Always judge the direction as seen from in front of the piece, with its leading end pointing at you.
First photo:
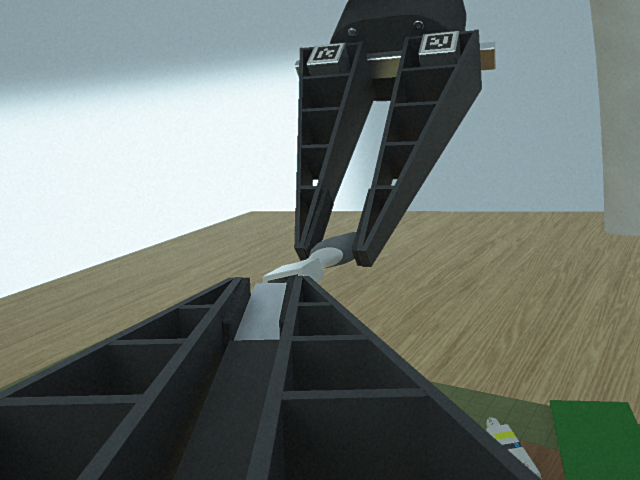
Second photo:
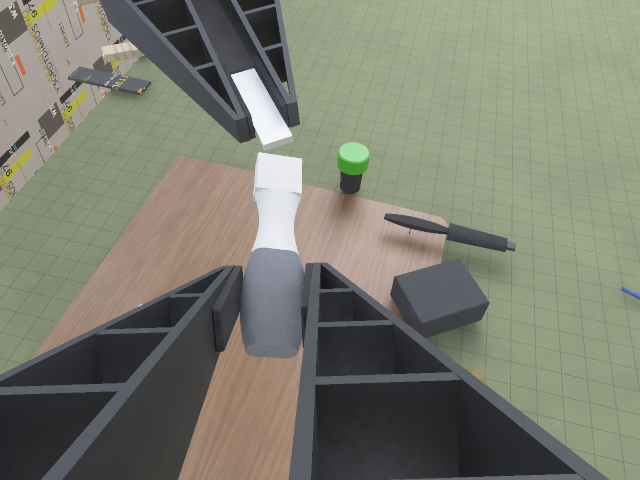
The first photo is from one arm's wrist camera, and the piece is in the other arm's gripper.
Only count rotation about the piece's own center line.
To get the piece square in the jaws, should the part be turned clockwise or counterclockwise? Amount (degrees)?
clockwise, 15°
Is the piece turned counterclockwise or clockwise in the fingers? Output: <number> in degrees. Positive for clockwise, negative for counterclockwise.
-15
